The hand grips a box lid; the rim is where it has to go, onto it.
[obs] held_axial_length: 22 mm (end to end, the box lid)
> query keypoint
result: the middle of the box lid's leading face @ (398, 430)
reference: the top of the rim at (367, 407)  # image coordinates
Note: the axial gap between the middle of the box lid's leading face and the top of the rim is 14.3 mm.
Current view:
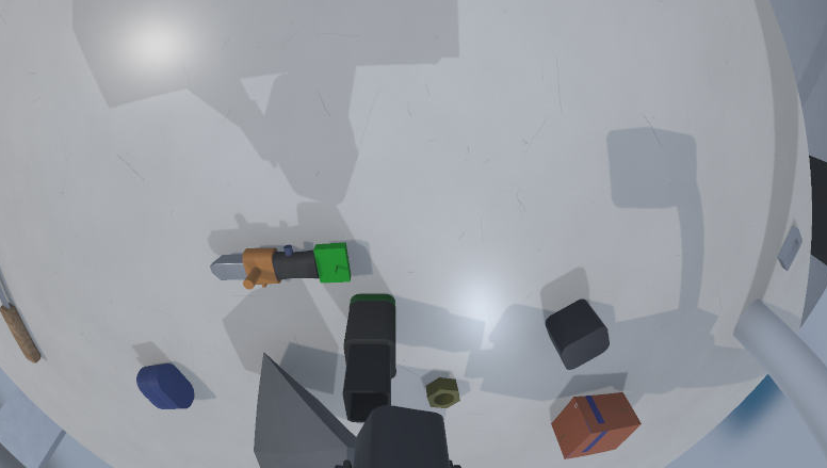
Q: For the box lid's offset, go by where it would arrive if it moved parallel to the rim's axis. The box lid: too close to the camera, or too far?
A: Too close
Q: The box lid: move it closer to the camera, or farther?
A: Farther
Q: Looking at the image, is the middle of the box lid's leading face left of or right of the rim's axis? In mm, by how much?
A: Right, 9.1 mm
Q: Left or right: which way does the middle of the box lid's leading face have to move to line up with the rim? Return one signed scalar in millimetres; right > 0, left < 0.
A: -9.1
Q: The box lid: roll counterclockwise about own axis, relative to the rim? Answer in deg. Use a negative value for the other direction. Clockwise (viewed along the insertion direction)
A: -20
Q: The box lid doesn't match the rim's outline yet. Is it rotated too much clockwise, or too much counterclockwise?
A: It's rotated too much clockwise.
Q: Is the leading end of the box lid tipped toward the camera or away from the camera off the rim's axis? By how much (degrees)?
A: 0°
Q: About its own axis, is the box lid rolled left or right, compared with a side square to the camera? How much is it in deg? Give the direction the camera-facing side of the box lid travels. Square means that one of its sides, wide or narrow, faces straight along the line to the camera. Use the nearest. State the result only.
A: Right, 20°
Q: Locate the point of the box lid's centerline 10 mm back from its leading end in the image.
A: (398, 461)
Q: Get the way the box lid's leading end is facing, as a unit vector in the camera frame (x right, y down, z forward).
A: [0.00, -0.37, 0.93]
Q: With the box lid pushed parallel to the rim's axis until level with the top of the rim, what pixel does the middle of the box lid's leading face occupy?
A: (397, 391)
